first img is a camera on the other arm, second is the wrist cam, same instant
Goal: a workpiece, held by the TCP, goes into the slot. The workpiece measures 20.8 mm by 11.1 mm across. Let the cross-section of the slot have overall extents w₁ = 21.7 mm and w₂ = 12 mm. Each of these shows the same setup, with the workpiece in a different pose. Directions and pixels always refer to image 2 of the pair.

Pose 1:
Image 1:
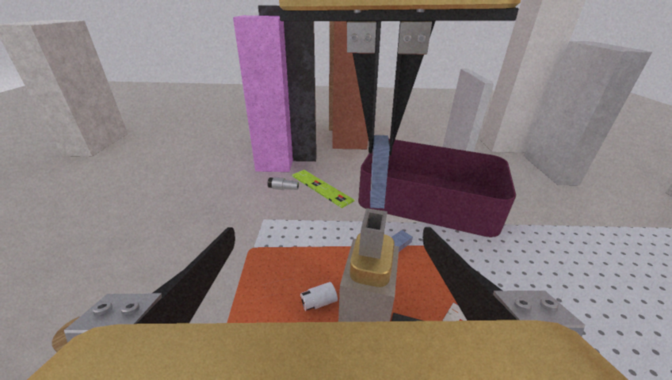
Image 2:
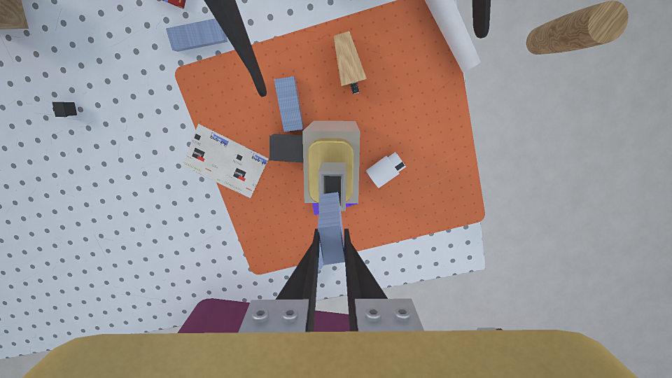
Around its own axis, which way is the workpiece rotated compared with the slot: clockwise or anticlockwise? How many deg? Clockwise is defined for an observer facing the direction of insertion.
8 degrees anticlockwise
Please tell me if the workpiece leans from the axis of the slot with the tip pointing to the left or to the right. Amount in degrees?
2 degrees left
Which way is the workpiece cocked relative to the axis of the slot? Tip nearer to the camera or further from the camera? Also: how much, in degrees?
1 degree further
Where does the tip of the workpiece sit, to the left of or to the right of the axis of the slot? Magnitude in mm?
0.8 mm right
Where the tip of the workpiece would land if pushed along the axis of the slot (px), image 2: (332, 200)

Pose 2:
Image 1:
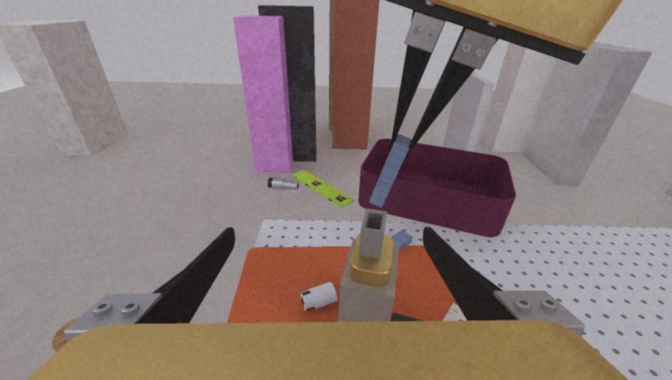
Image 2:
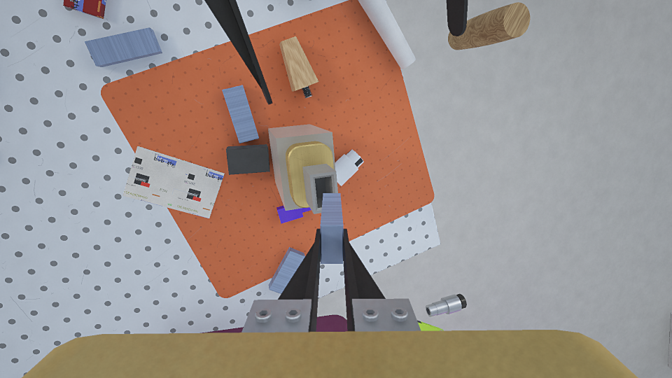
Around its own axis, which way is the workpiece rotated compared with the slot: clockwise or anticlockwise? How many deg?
5 degrees clockwise
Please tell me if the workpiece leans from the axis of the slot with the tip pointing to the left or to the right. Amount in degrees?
14 degrees right
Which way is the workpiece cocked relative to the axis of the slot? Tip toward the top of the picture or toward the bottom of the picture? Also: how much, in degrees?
1 degree up
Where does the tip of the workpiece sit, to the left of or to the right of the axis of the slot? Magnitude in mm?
0.3 mm right
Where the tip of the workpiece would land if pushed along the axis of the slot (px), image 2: (325, 200)
